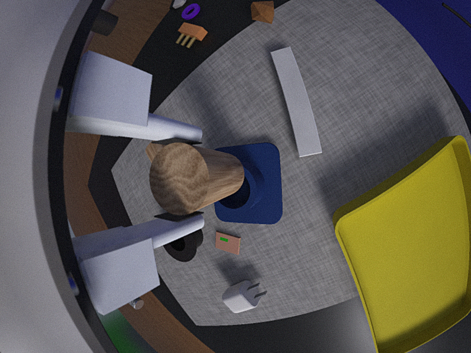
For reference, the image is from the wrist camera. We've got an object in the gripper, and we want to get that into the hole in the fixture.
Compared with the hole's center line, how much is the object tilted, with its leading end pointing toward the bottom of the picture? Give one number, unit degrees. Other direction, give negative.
1.0
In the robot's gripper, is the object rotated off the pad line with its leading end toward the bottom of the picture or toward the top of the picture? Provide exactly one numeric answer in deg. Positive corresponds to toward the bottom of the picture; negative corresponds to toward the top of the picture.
-0.1
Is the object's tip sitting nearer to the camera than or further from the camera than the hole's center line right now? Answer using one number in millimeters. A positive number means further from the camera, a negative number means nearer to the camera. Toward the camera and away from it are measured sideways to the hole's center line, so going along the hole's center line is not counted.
-3.6
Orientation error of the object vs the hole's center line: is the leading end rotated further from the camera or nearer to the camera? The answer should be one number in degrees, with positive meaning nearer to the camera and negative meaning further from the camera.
-9.0
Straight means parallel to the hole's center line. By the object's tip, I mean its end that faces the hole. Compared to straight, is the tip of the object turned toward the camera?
No
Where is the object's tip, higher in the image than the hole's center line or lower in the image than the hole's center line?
Higher
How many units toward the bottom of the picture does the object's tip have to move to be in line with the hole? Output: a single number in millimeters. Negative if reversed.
12.6
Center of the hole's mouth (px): (231, 189)
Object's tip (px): (223, 174)
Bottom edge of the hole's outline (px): (237, 208)
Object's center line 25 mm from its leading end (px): (209, 175)
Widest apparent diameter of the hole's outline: 40 px
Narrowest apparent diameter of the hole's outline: 35 px
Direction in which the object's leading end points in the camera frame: [0.26, -0.04, 0.96]
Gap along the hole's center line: 11.9 mm
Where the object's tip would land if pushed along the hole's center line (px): (230, 172)
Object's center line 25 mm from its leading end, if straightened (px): (204, 178)
